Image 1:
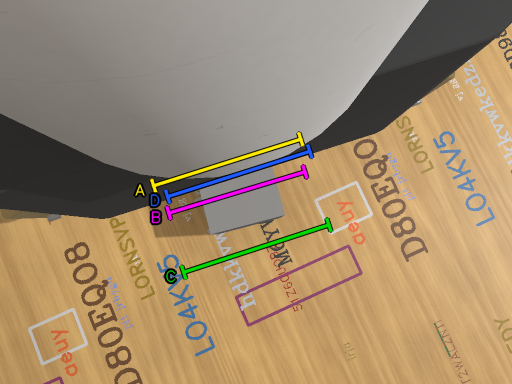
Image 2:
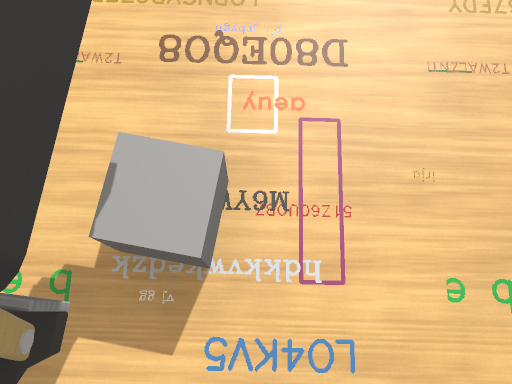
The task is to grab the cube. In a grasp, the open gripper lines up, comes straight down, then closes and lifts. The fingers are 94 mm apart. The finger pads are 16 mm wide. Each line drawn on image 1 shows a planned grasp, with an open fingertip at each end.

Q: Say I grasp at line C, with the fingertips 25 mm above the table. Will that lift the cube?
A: No
